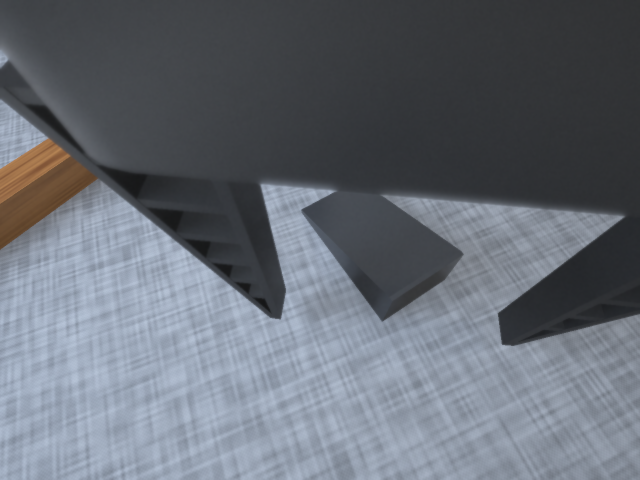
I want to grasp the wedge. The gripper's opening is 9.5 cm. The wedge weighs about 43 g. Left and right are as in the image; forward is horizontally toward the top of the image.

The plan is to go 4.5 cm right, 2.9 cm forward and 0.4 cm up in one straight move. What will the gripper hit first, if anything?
The wedge
